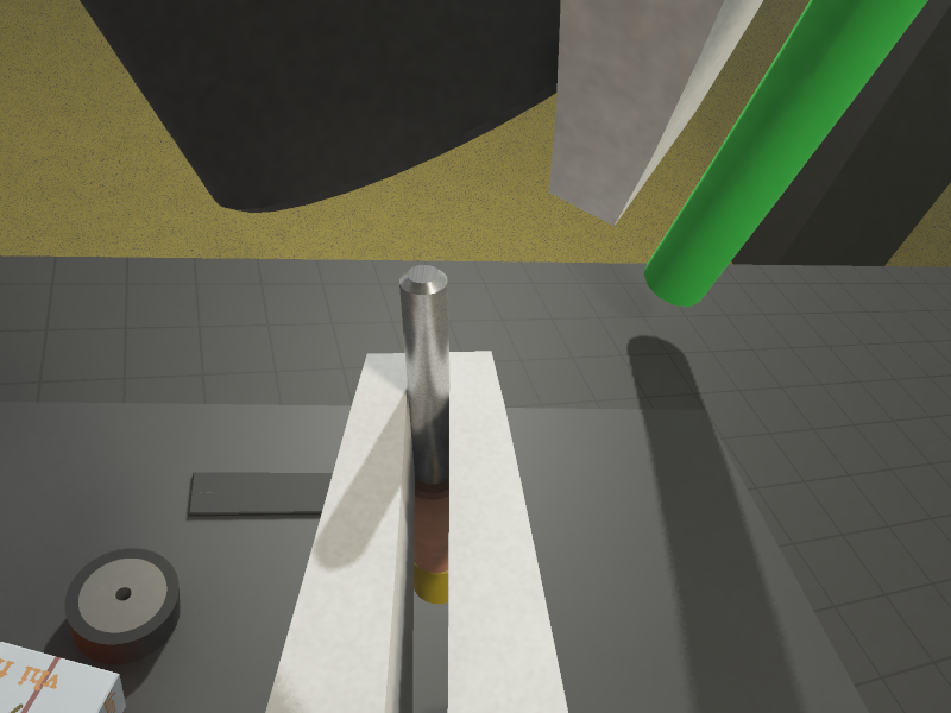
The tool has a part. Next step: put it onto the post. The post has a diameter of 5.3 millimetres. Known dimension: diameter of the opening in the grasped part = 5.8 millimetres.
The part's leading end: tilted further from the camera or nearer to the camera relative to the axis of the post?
nearer
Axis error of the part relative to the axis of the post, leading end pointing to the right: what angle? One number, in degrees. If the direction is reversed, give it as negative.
23
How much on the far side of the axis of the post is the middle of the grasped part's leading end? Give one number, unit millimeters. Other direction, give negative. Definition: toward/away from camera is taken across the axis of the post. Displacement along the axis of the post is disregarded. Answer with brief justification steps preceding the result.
Leading end at [433, 86], post at [423, 273]
Gap along the axis ≈ 21.5 mm
Pushed straight on, it lands at [440, 291]
Its miss has a component of 18.1 px nearer to the camera
Scale that way ≈ 5.43 px/mm
Offset = 18.1 / 5.43 = 3.3 mm
Answer: -3.3
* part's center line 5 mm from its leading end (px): [407, 28]
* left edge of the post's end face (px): [407, 274]
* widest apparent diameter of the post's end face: 32 px
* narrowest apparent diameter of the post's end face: 18 px
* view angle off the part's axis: 79 deg
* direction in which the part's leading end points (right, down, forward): [0.40, 0.76, 0.51]
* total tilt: 25 deg
